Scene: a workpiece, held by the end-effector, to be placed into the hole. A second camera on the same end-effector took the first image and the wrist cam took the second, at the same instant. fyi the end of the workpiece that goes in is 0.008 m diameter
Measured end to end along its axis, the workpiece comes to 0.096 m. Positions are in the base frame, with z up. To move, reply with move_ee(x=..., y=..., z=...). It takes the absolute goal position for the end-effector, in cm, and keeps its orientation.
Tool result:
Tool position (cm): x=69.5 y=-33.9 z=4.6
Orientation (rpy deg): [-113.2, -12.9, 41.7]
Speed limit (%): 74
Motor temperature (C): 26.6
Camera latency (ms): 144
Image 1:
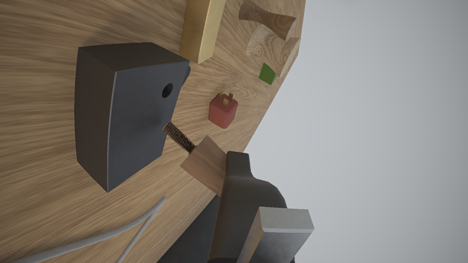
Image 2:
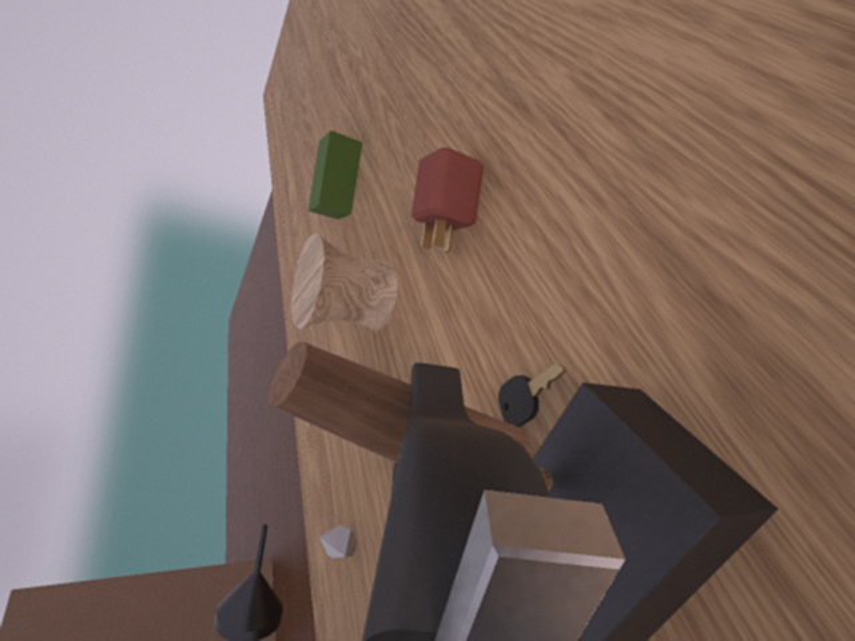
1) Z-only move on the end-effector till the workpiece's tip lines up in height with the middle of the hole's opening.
move_ee(x=69.5, y=-33.9, z=4.2)
